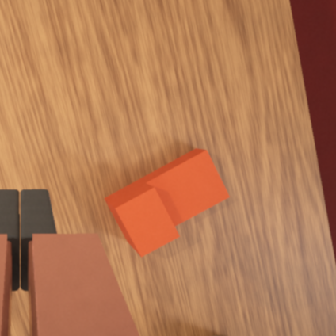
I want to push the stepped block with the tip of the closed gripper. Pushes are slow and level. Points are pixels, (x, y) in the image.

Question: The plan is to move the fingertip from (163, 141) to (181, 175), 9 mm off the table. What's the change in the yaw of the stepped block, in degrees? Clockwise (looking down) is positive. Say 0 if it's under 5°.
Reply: 24
